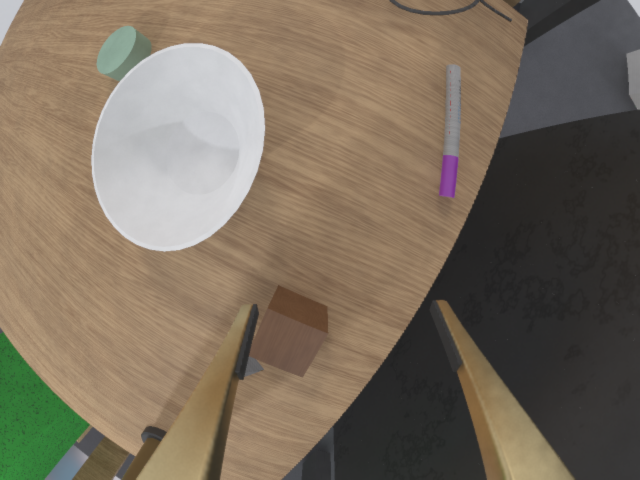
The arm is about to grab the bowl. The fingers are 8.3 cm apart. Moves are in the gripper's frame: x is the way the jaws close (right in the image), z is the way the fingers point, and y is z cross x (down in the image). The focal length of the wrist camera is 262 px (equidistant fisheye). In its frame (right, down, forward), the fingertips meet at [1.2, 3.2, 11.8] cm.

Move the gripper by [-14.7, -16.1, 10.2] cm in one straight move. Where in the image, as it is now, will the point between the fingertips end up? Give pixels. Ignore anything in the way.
[143, 36]

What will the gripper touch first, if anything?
Nothing

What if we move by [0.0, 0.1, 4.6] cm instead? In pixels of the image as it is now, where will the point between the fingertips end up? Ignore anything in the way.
[341, 255]

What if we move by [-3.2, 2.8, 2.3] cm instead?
[289, 313]
